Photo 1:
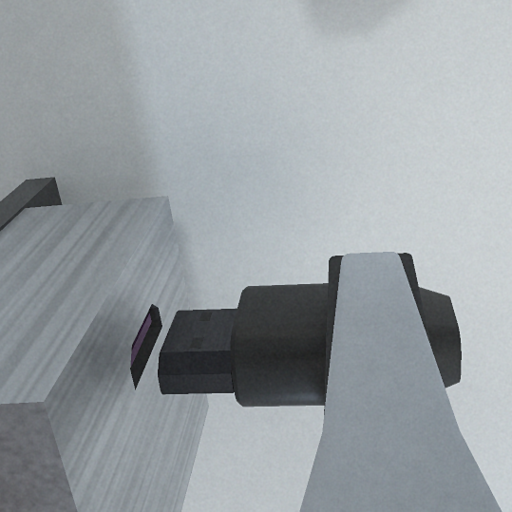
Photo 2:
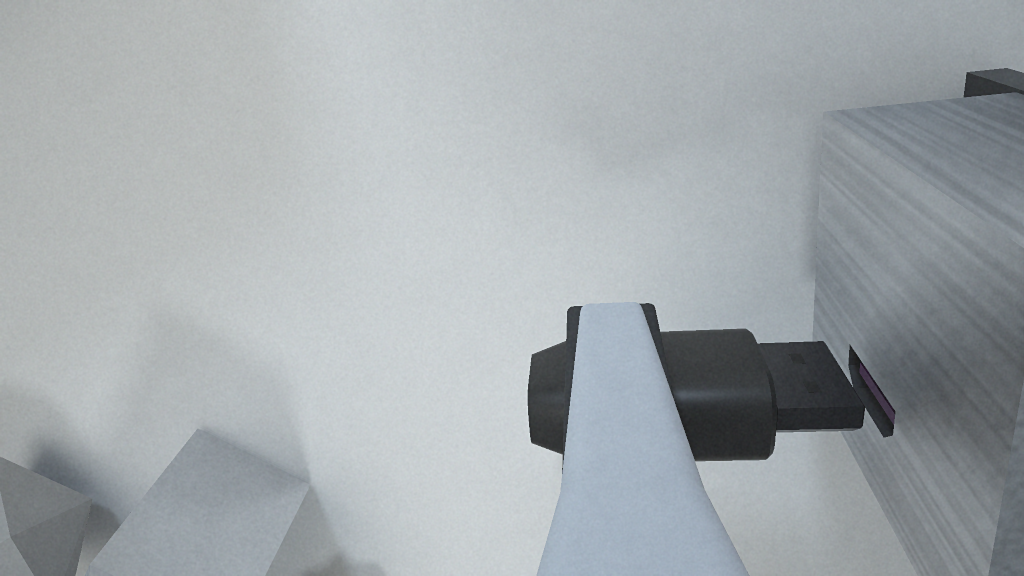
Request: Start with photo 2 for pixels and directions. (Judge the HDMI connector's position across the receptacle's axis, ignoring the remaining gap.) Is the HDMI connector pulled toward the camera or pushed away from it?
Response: pulled
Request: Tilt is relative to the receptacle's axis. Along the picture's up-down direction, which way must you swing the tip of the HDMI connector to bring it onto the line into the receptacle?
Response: Upward
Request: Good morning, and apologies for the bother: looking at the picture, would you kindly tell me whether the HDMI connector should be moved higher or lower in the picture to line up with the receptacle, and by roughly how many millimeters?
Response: Lower, by 0.7 mm
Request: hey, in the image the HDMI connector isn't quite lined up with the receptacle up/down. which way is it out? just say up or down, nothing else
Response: up
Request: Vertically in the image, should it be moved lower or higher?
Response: Lower
